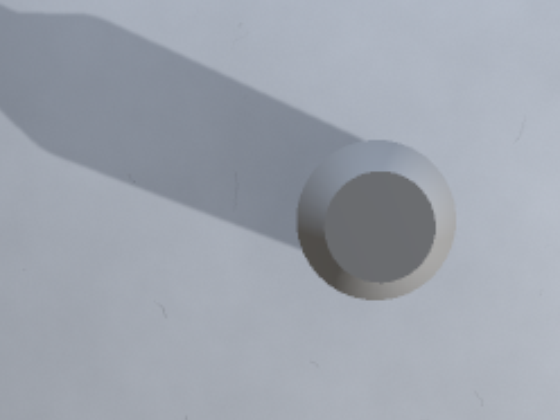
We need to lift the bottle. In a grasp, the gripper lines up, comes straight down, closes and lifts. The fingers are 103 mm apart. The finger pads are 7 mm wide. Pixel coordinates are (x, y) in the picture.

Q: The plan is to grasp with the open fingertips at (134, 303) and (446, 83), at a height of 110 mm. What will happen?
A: The fingers miss it, and close on air.
